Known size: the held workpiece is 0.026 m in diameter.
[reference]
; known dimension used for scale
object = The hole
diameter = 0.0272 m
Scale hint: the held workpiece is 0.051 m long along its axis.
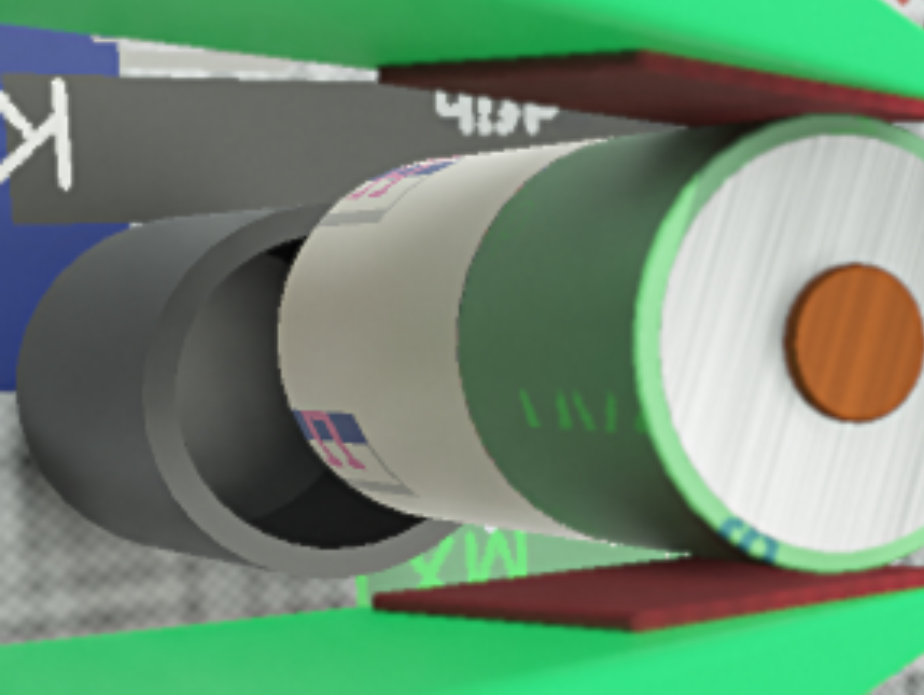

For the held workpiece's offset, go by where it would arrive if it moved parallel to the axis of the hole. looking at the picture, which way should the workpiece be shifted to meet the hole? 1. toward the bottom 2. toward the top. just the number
1
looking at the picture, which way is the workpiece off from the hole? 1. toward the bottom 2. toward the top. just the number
2
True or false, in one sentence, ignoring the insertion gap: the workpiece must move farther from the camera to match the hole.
True, it must move farther from the camera.
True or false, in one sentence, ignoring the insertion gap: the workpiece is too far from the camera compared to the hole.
False, it is not too far from the camera.
